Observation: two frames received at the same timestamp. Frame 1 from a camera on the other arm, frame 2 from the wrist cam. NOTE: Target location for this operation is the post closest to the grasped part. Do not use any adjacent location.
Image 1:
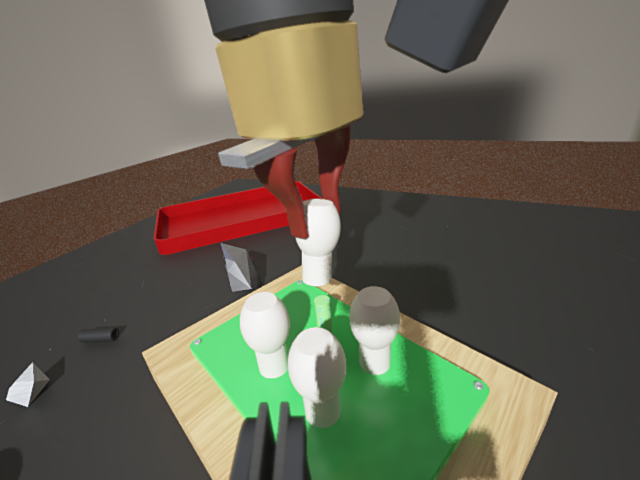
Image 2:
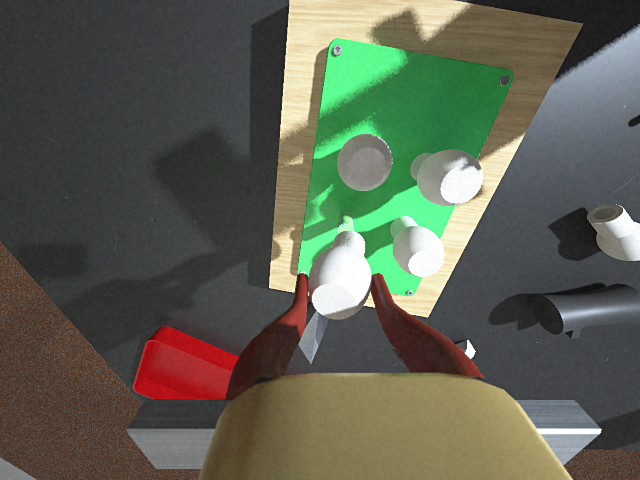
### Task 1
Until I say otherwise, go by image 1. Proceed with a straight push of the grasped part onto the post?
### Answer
Not yet. Tilt the grasped part's back end 6° left and 6° towards the camera, pivoting on its leading end. Move the grasped part 1.9 mm right. Then guide it straight on.
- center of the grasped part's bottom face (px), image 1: [316, 279]
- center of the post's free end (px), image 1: [322, 300]
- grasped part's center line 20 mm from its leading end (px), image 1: [317, 249]
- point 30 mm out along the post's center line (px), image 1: [317, 260]
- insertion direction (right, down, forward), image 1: [0.08, 0.89, 0.45]
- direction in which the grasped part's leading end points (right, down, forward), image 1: [-0.02, 0.93, 0.36]
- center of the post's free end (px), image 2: [345, 230]
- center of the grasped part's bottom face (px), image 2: [348, 244]
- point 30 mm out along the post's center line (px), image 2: [346, 254]
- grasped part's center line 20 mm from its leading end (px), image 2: [344, 263]
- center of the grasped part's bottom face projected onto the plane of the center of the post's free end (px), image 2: [348, 232]
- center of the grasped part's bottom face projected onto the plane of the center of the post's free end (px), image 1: [319, 300]

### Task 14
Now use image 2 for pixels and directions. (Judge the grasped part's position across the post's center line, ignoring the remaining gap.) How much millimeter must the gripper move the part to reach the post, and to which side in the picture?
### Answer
1.5 mm to the left
